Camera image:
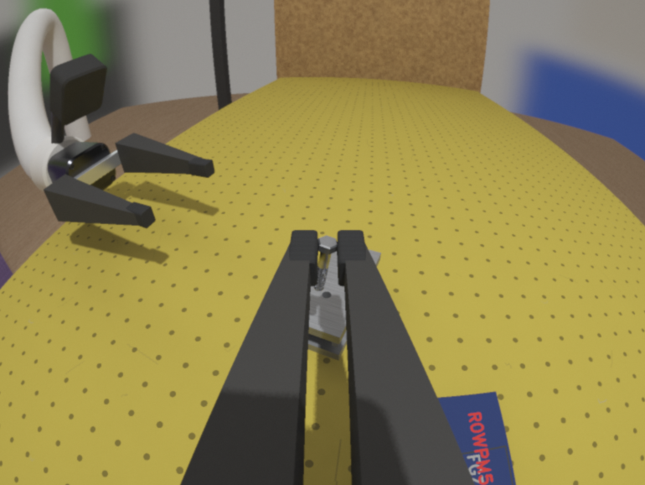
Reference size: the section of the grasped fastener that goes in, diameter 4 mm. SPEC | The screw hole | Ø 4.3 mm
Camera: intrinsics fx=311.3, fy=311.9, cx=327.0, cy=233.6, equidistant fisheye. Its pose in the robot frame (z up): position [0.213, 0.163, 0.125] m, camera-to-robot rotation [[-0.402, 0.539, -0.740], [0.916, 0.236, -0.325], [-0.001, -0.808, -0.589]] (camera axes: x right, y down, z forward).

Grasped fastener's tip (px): (318, 287)
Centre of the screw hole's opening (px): (326, 294)
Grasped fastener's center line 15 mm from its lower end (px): (324, 257)
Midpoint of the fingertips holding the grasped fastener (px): (327, 242)
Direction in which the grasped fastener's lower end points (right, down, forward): [-0.16, 0.79, 0.59]
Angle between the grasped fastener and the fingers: 89 deg
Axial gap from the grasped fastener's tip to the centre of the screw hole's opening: 22.6 mm
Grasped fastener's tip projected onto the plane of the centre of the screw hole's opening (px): (319, 324)

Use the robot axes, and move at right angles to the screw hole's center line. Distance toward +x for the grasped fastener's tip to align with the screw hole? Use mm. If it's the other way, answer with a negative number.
-17.0

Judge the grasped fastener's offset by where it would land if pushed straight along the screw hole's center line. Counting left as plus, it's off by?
3.2 mm

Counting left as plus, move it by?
-3.2 mm

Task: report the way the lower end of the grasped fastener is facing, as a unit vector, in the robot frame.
[0.05, -0.15, -0.99]

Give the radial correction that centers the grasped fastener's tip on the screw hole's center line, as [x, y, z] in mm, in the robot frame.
[-17.0, -4.4, 0.0]

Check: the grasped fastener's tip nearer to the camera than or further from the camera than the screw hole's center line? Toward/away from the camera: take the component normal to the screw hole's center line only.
Nearer

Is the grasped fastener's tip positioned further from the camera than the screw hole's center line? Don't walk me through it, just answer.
No

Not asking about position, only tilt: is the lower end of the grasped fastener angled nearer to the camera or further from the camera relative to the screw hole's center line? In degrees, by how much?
1 deg further

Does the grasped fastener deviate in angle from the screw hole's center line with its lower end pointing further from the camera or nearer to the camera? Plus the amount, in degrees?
1 deg further

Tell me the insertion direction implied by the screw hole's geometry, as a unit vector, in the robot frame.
[0.00, 0.00, -1.00]
